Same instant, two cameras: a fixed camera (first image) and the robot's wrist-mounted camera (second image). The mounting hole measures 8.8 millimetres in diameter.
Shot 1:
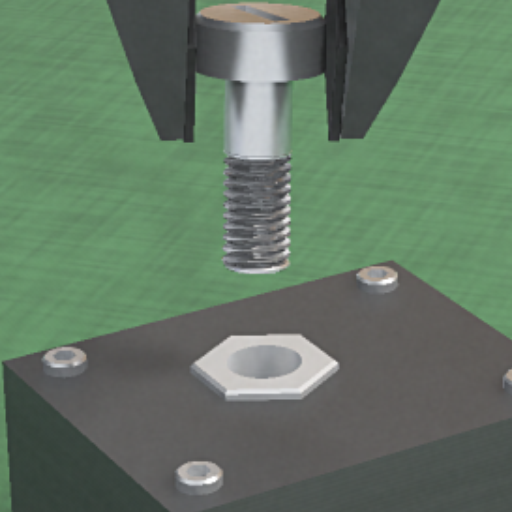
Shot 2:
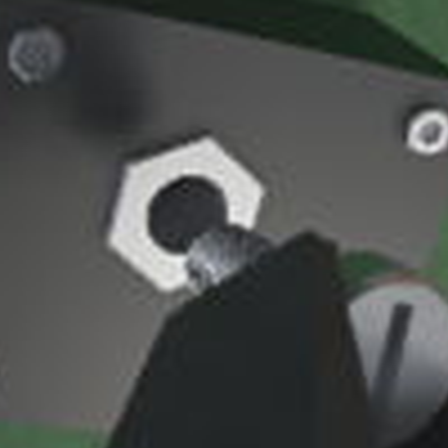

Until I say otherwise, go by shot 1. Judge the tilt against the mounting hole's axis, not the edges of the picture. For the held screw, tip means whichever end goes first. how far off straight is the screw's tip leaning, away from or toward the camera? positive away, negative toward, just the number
-9.5°
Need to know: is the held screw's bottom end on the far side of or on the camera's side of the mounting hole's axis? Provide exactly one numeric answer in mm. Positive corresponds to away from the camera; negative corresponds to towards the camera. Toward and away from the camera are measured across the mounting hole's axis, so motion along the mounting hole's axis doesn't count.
0
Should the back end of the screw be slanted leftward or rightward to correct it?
It should be slanted leftward.
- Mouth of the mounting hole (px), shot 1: (264, 361)
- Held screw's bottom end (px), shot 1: (256, 265)
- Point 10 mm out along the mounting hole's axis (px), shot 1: (262, 284)
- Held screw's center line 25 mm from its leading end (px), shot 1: (259, 53)
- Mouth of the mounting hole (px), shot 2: (187, 215)
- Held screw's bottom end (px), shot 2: (220, 260)
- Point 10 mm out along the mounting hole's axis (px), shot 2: (218, 253)
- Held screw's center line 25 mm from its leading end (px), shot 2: (358, 347)
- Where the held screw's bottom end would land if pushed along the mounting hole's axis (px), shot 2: (182, 212)
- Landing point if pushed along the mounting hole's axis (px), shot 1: (258, 362)
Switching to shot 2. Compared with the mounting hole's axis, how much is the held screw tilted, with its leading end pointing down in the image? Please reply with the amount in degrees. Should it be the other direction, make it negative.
4.8
